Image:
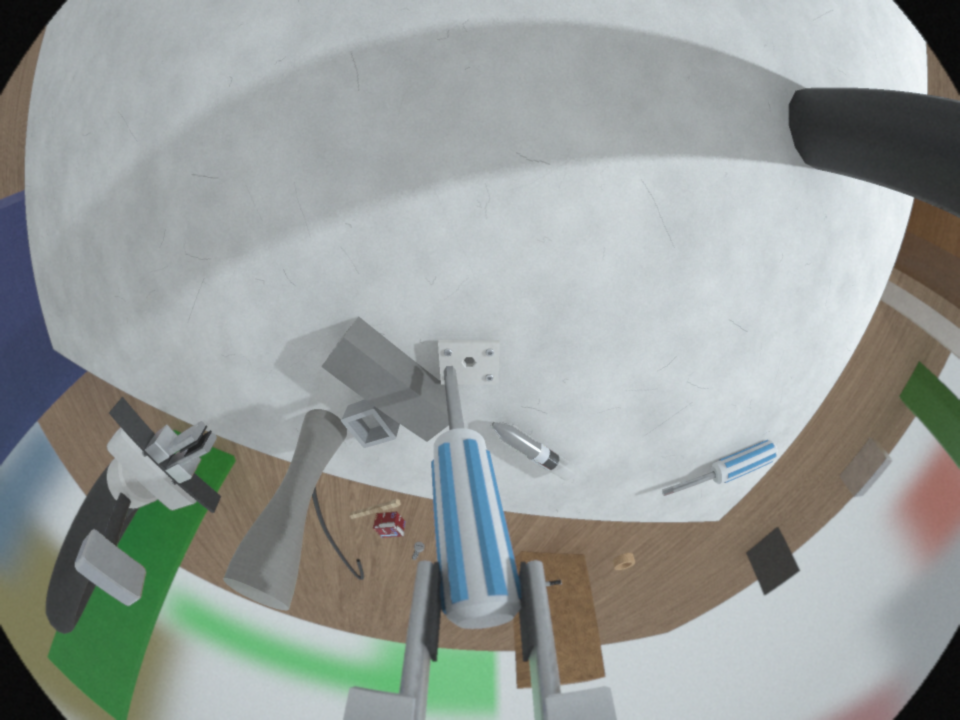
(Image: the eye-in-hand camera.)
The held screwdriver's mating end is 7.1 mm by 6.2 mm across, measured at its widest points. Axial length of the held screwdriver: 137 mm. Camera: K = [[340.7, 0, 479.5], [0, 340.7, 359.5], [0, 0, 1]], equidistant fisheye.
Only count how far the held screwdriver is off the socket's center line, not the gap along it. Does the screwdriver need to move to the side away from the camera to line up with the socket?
No

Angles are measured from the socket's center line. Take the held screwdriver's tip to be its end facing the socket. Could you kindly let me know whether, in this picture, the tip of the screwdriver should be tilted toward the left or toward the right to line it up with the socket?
The tip should be tilted toward the right.

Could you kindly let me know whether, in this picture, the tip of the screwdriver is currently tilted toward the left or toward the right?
The tip is tilted toward the left.

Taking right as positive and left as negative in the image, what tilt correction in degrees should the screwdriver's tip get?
8°

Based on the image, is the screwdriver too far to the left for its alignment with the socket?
Yes

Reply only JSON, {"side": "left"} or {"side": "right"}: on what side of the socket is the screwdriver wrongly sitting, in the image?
{"side": "left"}

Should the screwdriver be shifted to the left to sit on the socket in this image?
No
